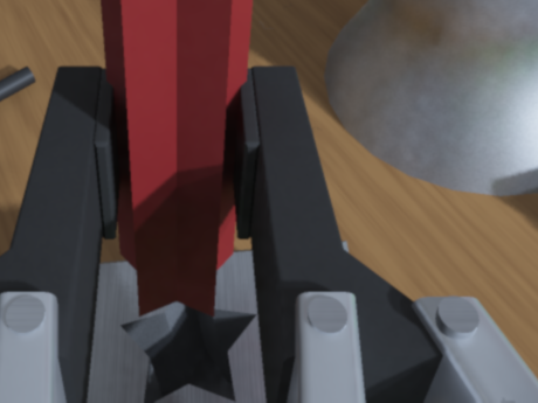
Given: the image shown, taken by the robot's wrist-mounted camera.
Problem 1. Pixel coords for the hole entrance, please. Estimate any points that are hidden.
(188, 341)
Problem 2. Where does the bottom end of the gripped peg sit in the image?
(176, 273)
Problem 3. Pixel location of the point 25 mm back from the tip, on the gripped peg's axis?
(176, 193)
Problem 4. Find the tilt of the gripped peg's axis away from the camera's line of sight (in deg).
32
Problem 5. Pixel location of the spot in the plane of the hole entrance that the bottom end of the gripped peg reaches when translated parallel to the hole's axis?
(185, 309)
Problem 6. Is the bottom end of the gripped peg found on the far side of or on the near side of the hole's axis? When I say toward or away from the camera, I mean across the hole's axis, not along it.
Far side
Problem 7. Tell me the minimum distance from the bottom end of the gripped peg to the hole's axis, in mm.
6.9
